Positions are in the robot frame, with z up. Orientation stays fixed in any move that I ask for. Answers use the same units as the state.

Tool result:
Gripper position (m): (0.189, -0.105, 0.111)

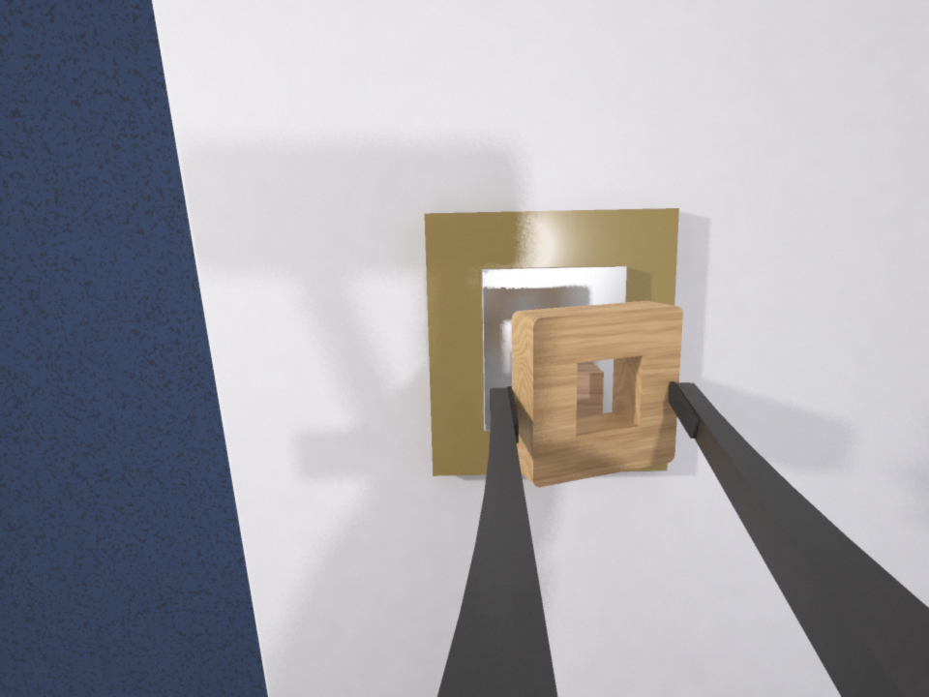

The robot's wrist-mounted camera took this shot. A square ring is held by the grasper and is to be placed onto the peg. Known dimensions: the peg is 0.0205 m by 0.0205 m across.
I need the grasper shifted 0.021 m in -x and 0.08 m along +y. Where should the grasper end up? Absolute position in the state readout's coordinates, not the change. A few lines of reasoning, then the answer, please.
Now at (0.189, -0.105, 0.111)
Move by (-0.021, 0.080, 0.000)
x: 0.189 - 0.021 = 0.168
y: -0.105 + 0.080 = -0.025
z: 0.111 + 0.000 = 0.111
=> (0.168, -0.025, 0.111)
